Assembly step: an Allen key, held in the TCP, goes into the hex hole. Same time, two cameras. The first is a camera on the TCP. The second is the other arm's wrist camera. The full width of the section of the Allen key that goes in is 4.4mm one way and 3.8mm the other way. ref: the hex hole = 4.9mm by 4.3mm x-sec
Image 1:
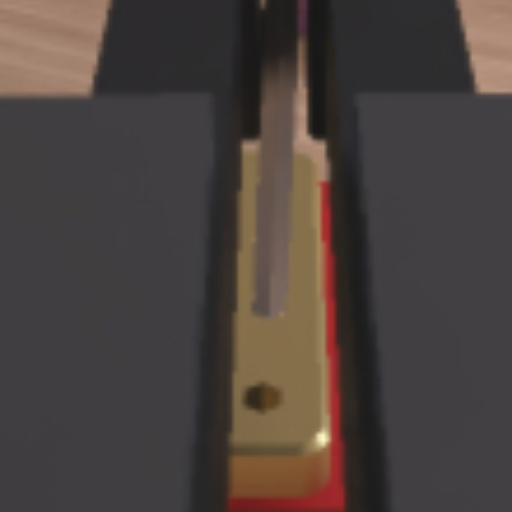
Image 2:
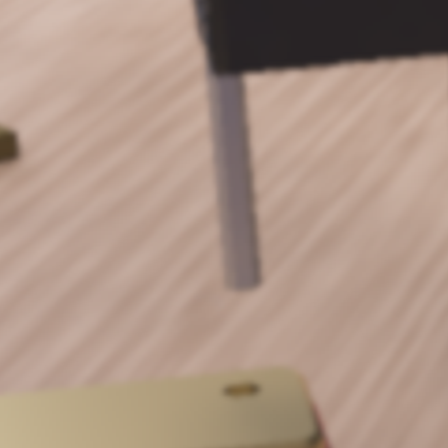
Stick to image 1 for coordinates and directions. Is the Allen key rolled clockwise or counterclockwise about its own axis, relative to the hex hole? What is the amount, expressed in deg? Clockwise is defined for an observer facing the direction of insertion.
Hard to tell from this view: somewhere between 4.0° clockwise and 25.0° counterclockwise. I'd look again from closer, or from another side.
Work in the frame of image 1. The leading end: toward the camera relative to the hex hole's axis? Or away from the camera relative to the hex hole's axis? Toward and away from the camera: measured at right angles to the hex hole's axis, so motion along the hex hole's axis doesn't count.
toward
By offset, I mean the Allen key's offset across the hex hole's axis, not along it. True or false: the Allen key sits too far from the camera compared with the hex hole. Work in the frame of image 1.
False
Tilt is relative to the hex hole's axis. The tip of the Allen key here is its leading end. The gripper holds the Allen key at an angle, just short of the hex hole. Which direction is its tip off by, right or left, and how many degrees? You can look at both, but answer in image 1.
Left, 2.6 degrees
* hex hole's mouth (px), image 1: (262, 397)
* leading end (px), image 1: (269, 308)
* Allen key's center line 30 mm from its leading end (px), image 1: (279, 64)
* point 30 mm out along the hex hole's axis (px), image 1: (259, 162)
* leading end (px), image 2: (244, 287)
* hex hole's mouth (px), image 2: (241, 389)
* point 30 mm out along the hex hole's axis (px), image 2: (221, 150)
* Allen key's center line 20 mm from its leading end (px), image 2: (229, 123)
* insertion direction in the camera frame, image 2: [-0.01, 0.94, 0.35]
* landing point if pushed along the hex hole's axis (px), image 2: (252, 386)
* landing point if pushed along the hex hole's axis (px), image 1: (270, 405)
